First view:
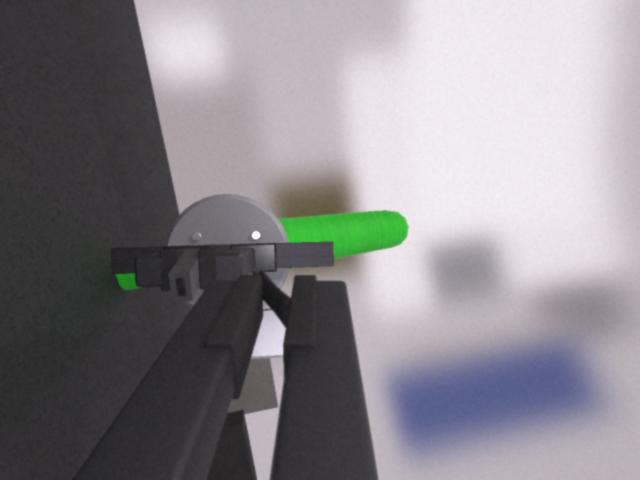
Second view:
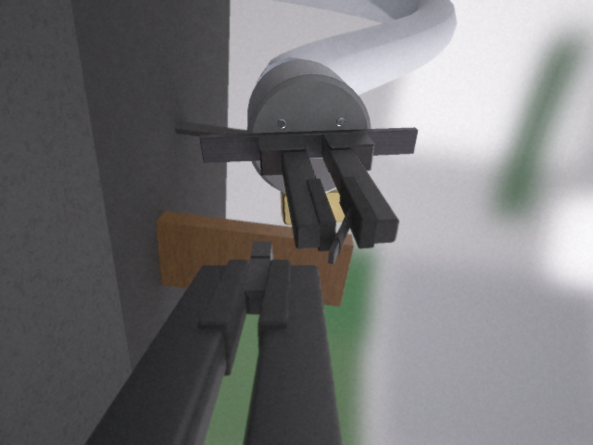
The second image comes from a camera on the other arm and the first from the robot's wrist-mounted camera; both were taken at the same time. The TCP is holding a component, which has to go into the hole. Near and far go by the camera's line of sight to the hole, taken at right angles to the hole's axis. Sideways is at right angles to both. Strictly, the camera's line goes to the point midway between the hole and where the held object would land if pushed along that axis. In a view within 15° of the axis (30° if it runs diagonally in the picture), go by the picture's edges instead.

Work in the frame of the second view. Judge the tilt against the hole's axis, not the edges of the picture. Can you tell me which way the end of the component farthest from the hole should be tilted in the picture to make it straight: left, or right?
Left
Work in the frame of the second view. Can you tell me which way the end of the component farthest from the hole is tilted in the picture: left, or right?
Right
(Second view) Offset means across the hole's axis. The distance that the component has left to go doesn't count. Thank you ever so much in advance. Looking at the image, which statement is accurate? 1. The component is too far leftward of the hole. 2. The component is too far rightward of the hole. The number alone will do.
2
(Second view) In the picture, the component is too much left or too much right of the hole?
Too much right
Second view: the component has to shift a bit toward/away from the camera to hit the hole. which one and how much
toward, 2.6 mm
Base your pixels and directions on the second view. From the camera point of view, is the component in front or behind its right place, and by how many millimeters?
Behind, 2.6 mm
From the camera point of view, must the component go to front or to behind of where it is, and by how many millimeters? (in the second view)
To front, 2.6 mm
